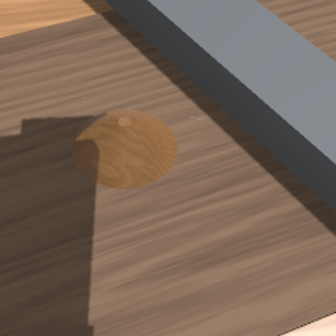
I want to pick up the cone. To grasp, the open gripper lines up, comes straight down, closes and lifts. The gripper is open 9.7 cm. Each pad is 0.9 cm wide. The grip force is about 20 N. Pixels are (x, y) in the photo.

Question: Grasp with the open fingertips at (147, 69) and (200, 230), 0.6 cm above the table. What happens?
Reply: A finger catches its edge, and pushes it aside.
